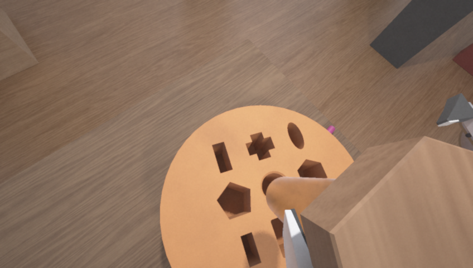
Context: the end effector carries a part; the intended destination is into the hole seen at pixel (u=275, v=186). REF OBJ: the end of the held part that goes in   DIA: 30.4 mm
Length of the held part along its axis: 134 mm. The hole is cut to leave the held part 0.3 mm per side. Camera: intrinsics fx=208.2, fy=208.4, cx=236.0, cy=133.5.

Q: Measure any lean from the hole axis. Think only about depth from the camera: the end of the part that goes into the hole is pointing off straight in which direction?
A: Away from the camera
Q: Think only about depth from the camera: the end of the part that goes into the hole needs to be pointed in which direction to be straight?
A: Toward the camera
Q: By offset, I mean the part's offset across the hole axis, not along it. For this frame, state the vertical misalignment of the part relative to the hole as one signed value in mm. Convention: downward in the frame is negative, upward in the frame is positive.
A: -10.7 mm
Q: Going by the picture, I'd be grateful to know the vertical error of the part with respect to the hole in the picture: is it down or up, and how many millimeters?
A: Down, 10.7 mm
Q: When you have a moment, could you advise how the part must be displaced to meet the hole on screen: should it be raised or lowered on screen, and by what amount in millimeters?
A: Raised, 10.7 mm
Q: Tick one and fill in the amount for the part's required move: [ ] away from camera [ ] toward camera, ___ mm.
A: Away from camera, 17.6 mm
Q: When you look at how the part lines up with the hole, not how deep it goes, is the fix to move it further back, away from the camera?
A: Yes
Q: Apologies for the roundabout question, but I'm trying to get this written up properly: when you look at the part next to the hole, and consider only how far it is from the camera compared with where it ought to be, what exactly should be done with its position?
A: Move it farther from the camera
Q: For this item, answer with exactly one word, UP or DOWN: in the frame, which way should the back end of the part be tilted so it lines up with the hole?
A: UP
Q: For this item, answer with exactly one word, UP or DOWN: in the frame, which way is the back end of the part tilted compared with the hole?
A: DOWN
